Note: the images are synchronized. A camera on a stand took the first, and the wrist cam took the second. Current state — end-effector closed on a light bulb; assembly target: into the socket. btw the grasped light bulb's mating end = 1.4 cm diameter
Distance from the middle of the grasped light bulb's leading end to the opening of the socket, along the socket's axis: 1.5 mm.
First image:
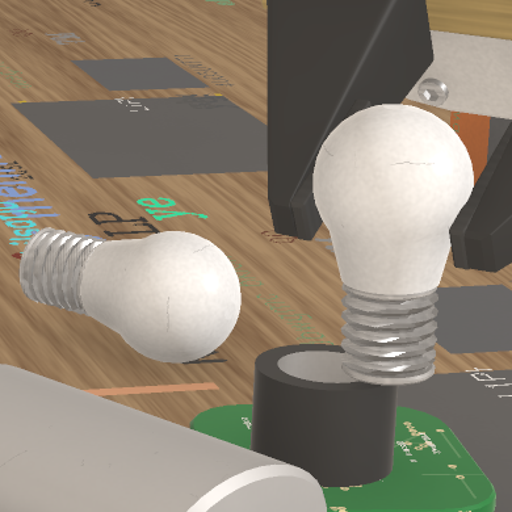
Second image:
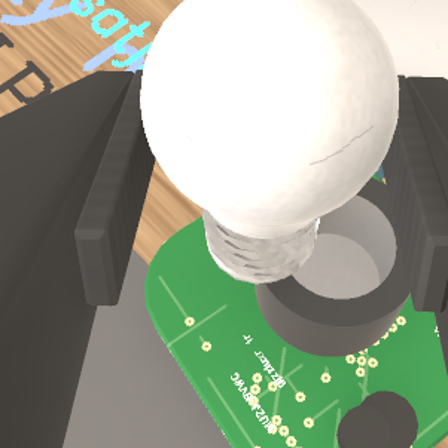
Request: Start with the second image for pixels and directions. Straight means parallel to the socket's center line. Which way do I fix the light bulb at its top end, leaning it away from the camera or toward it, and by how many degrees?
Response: Toward the camera, 1.6°
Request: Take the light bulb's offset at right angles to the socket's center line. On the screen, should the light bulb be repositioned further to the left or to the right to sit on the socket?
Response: It should be repositioned further to the right.
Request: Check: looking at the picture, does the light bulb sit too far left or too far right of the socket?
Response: Too far left
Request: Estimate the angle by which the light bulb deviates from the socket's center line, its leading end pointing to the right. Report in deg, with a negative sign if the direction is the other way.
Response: -1.6
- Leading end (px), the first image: (387, 370)
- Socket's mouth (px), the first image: (326, 366)
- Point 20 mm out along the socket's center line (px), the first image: (334, 238)
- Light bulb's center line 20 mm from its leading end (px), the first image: (391, 240)
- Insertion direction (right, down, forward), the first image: [-0.01, 0.97, 0.25]
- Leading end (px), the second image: (260, 233)
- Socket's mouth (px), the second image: (338, 243)
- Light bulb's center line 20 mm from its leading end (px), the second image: (266, 149)
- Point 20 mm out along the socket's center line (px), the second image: (357, 167)
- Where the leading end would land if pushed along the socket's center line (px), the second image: (260, 237)
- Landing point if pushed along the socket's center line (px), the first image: (387, 380)
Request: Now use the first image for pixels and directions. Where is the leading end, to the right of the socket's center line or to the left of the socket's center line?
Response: Right
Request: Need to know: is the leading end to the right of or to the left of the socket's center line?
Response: Right
